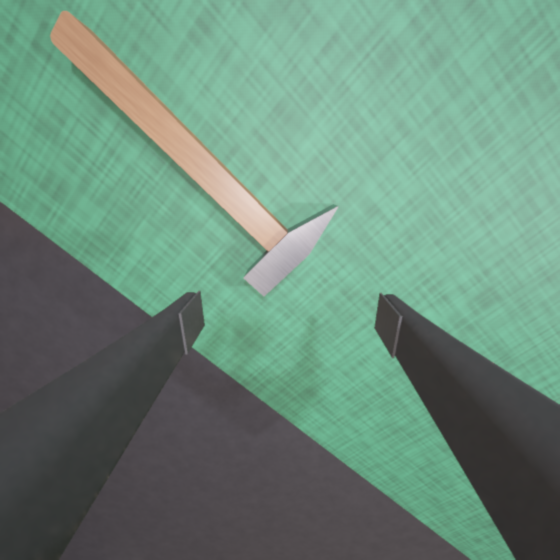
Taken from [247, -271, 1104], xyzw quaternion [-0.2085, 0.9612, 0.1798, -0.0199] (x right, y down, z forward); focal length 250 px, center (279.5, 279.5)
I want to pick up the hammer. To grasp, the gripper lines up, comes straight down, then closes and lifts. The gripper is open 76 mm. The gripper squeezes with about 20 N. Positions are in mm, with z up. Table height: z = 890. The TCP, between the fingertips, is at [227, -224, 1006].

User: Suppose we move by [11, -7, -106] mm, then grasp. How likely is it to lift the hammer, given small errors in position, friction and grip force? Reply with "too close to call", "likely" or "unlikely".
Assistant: too close to call

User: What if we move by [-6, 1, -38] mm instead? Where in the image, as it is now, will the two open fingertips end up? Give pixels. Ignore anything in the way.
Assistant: [233, 284] and [363, 285]

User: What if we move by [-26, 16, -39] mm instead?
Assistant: [254, 315] and [378, 317]

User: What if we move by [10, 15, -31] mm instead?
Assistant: [195, 298] and [328, 299]

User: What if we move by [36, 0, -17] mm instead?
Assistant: [145, 264] and [299, 265]
